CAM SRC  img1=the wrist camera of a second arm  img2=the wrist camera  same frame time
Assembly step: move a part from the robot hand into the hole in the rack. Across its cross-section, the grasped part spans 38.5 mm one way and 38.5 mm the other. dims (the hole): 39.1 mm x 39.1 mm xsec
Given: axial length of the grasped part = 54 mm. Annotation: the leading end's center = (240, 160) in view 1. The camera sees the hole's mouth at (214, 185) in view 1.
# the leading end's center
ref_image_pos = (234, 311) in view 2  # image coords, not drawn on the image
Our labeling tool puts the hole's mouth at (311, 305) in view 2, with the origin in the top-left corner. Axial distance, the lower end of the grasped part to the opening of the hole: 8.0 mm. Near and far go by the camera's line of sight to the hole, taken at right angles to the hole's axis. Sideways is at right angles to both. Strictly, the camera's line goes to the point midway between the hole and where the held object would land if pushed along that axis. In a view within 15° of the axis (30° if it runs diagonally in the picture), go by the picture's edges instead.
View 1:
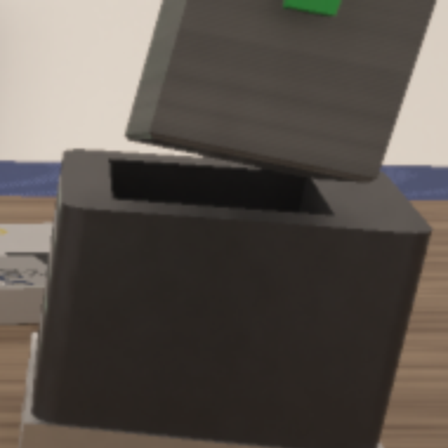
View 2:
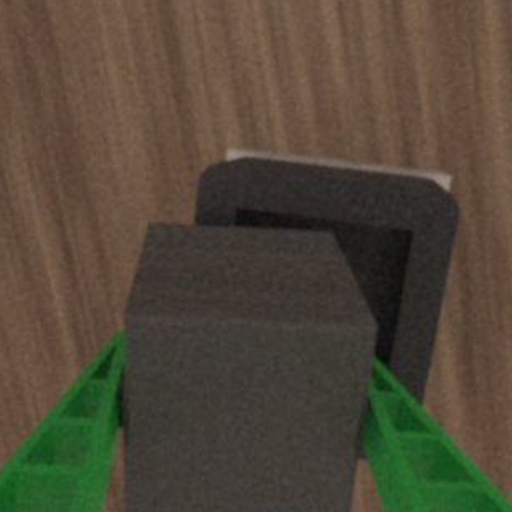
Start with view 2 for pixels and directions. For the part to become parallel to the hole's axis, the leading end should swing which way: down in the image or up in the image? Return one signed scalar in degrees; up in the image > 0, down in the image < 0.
-9
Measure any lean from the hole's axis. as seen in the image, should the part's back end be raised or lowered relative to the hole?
it should be raised.
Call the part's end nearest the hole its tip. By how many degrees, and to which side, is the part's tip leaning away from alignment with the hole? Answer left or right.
10 degrees, left
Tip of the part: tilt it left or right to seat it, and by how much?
Right by 10°
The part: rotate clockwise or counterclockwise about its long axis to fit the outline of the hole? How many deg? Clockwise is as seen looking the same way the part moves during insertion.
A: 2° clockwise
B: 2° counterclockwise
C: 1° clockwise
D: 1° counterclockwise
A
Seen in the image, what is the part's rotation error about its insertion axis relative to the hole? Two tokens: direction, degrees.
anticlockwise 2
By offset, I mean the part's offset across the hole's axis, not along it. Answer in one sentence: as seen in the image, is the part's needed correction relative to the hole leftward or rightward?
Its needed correction is rightward.
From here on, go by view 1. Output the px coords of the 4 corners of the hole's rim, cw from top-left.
(108, 158), (307, 172), (335, 215), (112, 199)
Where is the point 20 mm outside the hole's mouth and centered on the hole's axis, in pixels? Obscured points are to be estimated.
(233, 78)
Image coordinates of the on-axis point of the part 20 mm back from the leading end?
(274, 46)
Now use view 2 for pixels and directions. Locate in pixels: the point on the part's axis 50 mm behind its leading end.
(242, 421)
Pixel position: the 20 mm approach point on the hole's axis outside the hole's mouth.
(304, 325)
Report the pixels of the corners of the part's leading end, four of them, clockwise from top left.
(153, 225), (326, 234), (309, 388), (150, 381)
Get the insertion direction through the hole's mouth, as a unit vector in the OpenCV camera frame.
[0.18, -0.27, 0.95]
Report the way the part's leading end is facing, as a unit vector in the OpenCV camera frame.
[-0.01, -0.42, 0.91]
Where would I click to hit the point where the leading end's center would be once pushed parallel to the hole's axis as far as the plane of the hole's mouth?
(240, 303)
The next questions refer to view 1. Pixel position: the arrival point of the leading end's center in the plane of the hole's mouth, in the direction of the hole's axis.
(231, 204)
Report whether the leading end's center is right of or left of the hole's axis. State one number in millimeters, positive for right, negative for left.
4
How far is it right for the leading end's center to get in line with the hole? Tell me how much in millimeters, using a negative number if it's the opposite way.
-4
